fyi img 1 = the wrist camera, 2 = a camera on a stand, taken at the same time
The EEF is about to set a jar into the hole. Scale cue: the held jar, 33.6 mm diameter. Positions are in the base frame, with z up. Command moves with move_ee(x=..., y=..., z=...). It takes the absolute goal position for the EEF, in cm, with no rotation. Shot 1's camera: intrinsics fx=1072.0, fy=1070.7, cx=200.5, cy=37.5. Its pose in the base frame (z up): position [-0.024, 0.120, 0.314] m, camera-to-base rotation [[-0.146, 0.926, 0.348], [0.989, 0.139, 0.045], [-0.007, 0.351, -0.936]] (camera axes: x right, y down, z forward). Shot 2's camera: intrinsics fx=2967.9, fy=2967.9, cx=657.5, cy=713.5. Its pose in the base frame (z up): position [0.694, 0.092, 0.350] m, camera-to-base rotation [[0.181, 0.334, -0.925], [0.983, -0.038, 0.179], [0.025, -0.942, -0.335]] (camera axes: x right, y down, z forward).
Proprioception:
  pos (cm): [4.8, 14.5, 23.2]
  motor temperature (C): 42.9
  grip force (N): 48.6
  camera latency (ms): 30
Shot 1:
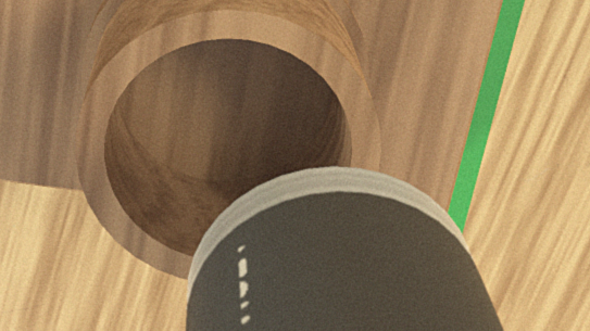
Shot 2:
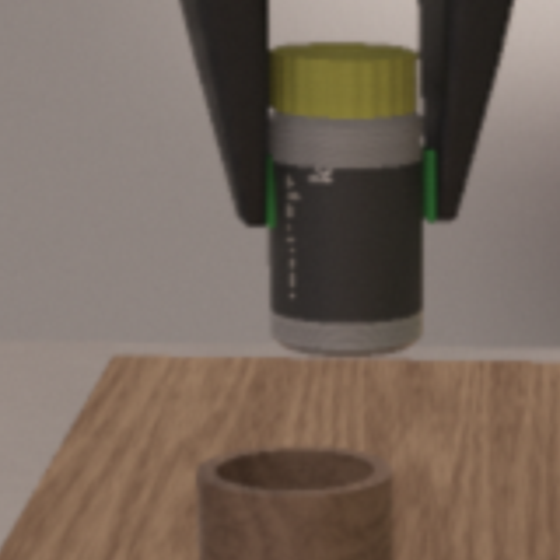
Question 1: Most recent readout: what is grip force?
48.6 N
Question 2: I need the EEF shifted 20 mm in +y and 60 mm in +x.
move_ee(x=10.8, y=16.5, z=23.2)
